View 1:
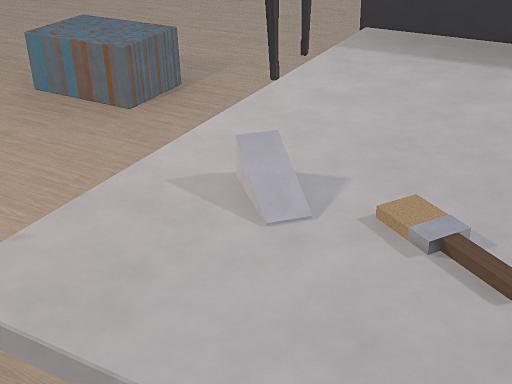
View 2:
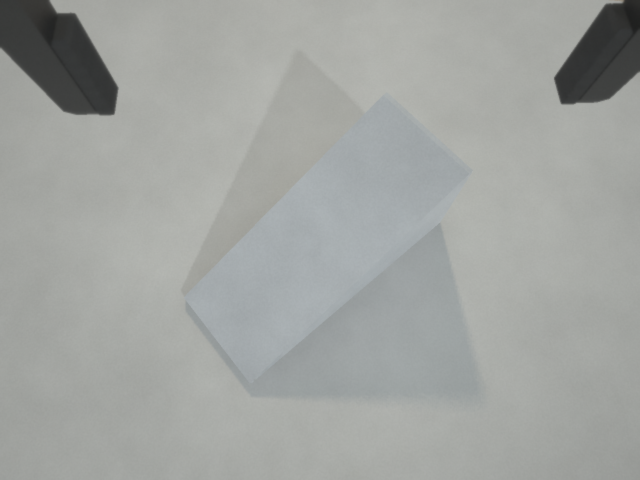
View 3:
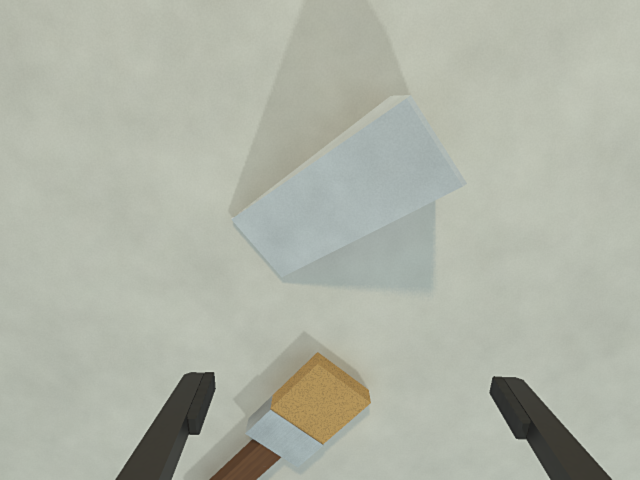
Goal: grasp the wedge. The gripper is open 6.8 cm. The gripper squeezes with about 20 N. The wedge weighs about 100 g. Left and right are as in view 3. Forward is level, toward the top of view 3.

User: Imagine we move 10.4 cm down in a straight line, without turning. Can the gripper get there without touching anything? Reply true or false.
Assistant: true
